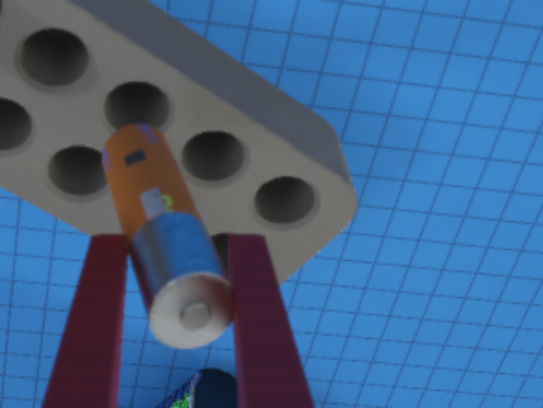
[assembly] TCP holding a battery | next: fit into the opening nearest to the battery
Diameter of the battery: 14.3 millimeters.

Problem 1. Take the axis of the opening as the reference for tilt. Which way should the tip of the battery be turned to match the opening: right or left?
Right
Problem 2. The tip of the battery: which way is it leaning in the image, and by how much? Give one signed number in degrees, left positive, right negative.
11°
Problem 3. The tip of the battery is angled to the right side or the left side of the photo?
It is angled to the left side.
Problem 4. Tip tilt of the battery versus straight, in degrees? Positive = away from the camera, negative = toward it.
+9°
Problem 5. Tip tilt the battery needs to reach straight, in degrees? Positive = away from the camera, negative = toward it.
-9°
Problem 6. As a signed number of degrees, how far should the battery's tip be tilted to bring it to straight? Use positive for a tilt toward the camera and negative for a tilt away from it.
+9°
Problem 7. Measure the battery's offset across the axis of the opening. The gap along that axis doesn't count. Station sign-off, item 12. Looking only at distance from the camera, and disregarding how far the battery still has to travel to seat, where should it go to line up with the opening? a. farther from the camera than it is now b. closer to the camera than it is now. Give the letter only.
a
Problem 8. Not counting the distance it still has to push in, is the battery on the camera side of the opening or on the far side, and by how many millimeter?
On the camera side, 1.3 mm.
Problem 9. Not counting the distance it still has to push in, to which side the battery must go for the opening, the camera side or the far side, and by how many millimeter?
To the far side, 1.3 mm.
